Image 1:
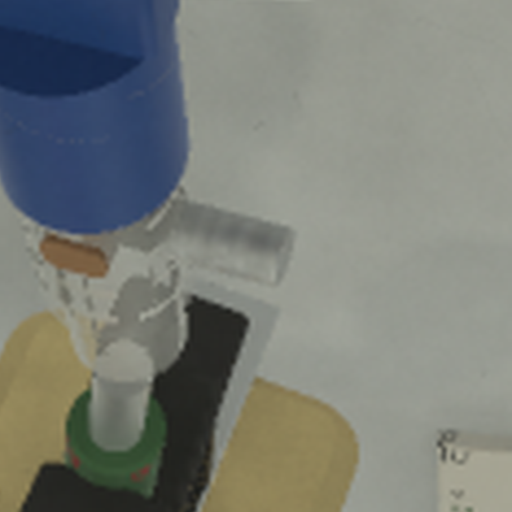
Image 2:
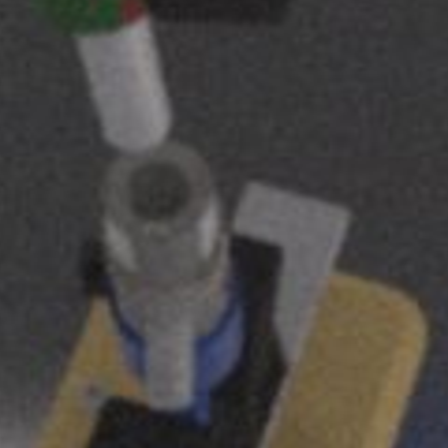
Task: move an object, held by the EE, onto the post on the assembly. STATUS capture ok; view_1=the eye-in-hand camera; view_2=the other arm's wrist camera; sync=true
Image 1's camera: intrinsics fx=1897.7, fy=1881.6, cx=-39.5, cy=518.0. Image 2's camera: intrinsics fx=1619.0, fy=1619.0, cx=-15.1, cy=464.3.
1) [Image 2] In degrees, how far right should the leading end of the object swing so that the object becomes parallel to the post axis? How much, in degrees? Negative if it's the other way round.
-2

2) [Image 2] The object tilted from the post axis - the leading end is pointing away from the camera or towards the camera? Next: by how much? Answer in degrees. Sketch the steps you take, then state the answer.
Leading end at (157, 191)
50 mm back along its center line: (182, 347)
If it were straight, that would be at (215, 417)
The difference has a component of 72.7 px away from the camera
At about 7.67 px/mm, that's 72.7 / 7.67 = 9.5 mm
Its tail end leans asin(9.5 / 50) = 11° that way, so its leading end points towards the camera
Final answer: Towards, 11°

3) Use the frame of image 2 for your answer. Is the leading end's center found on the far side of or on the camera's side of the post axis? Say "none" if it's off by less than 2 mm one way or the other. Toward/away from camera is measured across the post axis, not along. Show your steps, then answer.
Image 2: leading end at (157, 191), post at (137, 123)
Image 1: leading end at (129, 331), post at (123, 369)
Let g be the gap along the axis, d the offset away from image 2's camera, and s the offset to the right in image 2
s ≈ 0.2 mm
In image 2 it looks 6.2 mm out along the axis: 0.57 g - 0.82 d = 6.2
In image 1 it looks 0.0 mm across the axis (right is positive): -0.89 d - 0.45 s = 0.0
Solving: g = 10.7 mm, d = -0.1 mm
Final answer: none
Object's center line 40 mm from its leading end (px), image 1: (72, 56)
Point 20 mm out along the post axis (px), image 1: (134, 290)
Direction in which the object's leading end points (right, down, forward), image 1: [0.17, 0.37, 0.91]
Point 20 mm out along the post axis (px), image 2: (168, 243)
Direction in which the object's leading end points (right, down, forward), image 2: [-0.16, -0.21, -0.97]
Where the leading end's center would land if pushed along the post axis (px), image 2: (139, 123)
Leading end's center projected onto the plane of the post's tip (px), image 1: (123, 371)

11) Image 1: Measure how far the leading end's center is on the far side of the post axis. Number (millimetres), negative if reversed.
-0.2

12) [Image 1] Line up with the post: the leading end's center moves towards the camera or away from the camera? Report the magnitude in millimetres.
Away, 0.2 mm
